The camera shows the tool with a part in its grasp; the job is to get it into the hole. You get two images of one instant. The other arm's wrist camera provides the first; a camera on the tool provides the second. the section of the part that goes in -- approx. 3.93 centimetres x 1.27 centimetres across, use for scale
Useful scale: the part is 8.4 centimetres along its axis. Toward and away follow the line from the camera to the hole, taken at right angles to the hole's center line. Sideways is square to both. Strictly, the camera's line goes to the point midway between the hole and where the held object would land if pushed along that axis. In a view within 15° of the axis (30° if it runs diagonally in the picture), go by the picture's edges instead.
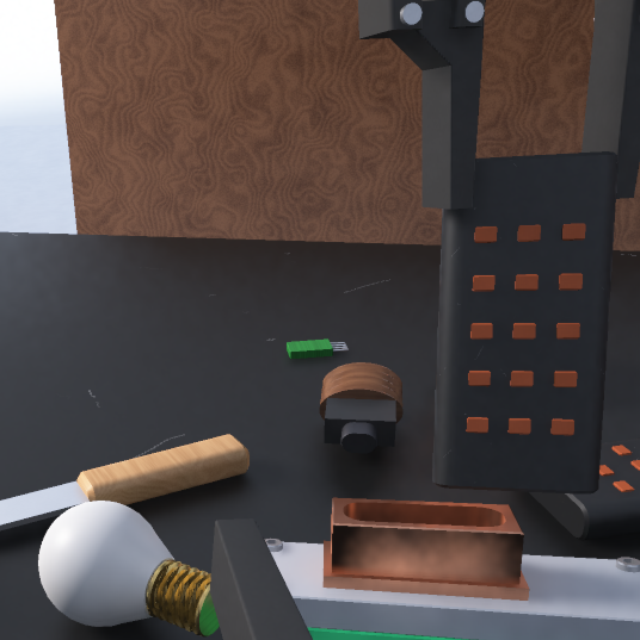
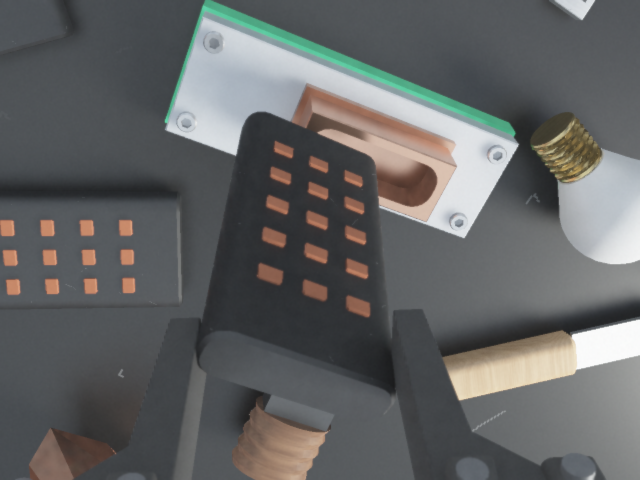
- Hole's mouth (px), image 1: (422, 513)
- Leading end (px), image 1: (512, 487)
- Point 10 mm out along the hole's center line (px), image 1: (424, 479)
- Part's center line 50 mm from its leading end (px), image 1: (522, 295)
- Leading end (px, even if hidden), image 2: (309, 150)
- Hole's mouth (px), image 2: (372, 169)
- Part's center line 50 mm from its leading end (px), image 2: (303, 265)
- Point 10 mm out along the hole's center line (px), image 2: (376, 183)
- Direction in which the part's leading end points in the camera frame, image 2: [0.01, -0.62, 0.79]
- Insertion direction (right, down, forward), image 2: [-0.05, -0.49, 0.87]
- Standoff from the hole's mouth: 0.009 m
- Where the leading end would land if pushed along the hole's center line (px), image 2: (308, 137)
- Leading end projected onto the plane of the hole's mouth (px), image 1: (509, 520)

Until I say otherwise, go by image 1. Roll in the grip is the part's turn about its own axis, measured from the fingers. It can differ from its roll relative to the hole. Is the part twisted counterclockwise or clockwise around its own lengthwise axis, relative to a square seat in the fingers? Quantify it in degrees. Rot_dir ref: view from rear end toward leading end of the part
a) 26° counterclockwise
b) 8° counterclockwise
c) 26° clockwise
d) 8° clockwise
c

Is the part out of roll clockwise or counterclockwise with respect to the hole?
Clockwise

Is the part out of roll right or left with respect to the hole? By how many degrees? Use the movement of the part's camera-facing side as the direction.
Left, 3°

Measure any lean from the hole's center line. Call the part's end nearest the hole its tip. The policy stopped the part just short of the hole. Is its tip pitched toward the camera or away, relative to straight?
Its tip is pitched toward the camera.

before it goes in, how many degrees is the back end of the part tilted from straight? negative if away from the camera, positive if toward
-9°

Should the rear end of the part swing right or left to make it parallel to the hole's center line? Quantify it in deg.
Right, 1°

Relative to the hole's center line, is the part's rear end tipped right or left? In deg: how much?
Left, 1°
